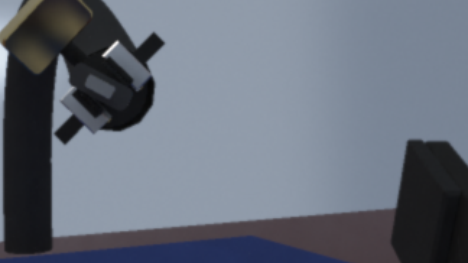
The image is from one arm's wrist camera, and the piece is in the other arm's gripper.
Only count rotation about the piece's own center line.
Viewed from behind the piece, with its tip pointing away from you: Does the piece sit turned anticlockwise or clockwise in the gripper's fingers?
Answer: clockwise
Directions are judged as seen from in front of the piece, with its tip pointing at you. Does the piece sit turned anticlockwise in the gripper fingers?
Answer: yes
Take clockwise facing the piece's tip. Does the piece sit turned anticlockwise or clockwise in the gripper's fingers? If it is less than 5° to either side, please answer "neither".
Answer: anticlockwise
